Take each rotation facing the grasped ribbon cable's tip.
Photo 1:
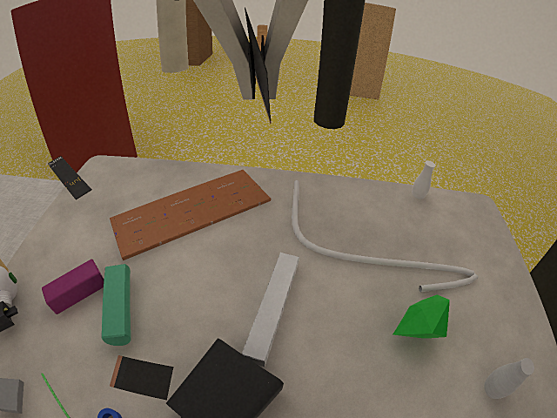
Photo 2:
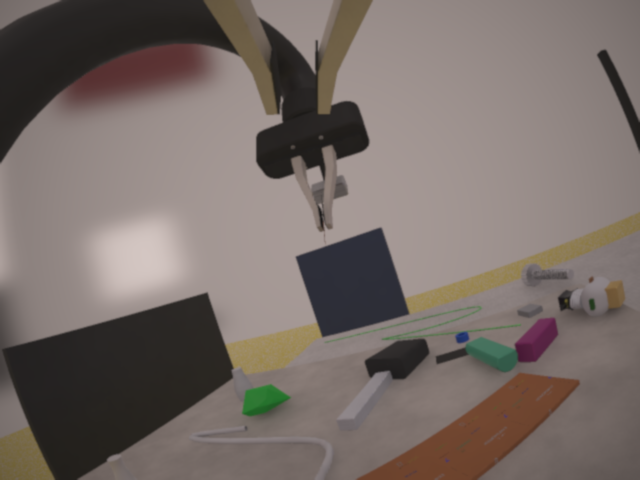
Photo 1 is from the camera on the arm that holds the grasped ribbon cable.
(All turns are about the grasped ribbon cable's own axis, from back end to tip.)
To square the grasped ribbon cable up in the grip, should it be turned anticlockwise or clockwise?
anticlockwise

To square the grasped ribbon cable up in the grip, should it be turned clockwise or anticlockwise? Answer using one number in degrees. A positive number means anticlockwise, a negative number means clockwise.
16.5

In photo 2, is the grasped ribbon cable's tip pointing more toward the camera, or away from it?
toward
